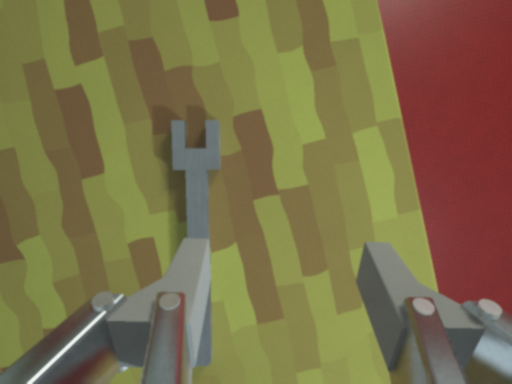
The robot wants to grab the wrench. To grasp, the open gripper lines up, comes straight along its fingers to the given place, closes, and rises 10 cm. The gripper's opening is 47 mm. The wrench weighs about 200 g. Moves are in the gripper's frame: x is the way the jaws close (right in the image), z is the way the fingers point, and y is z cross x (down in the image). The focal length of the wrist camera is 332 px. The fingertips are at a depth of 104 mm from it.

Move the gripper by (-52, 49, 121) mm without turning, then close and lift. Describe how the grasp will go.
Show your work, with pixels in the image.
Open fingertips: (161, 197) and (227, 198)
Their height above the table: 9 mm
Way in: clear.
The fingers overlap it by 4 mm from their tips.
Width at the pads: 14 mm
Once gripped, the pads press on it about 5° from head-on.
Weight: about 200 g
Center of mass: (198, 234)
The pads can hold that.
Answer: It's held firmly, and lifts cleanly.
